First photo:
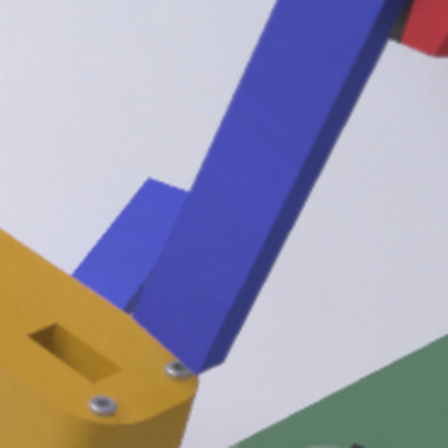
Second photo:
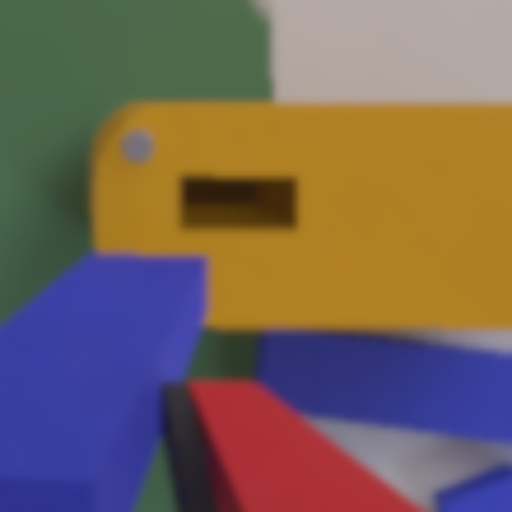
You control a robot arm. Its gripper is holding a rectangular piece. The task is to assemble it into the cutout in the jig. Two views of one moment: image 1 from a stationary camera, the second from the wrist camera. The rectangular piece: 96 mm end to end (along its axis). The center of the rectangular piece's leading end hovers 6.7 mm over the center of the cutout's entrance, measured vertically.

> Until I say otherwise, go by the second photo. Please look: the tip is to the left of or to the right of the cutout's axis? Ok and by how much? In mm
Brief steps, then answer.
Tip at (148, 281), cutout at (238, 203)
Gap along the axis ≈ 6.7 mm
Pushed straight in, it lands at (145, 274)
Its miss has a component of 93.3 px to the left
Scale that way ≈ 7.7 px/mm
Offset = 93.3 / 7.7 = 12.1 mm
Final answer: 12.1 mm left
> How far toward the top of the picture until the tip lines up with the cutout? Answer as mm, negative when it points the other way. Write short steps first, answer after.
Tip at (148, 281), cutout at (238, 203)
Gap along the axis ≈ 6.7 mm
Pushed straight in, it lands at (145, 274)
Its miss has a component of 71.8 px toward the bottom of the picture
Scale that way ≈ 7.69 px/mm
Offset = 71.8 / 7.69 = 9.3 mm
Final answer: +9.3
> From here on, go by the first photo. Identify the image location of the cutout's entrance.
(74, 352)
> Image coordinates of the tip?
(177, 340)
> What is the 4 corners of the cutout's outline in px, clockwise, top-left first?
(26, 335), (56, 322), (123, 369), (93, 383)
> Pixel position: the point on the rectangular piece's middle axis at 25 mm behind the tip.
(234, 222)
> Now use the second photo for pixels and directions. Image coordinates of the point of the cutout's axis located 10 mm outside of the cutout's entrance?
(248, 210)
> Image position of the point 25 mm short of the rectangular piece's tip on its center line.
(123, 315)
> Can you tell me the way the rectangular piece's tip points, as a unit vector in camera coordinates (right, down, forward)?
[0.22, 0.03, 0.98]
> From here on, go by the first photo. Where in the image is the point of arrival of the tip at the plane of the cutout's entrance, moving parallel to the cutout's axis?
(168, 373)
